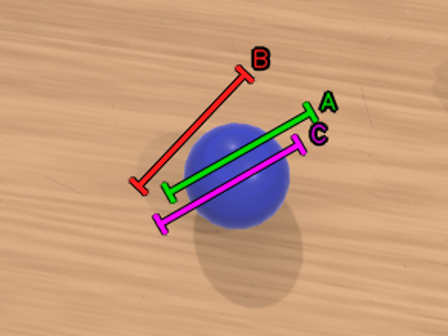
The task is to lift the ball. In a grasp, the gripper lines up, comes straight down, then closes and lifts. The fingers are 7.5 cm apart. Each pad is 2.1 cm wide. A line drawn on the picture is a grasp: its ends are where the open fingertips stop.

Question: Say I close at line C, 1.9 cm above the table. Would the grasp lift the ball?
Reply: Yes.
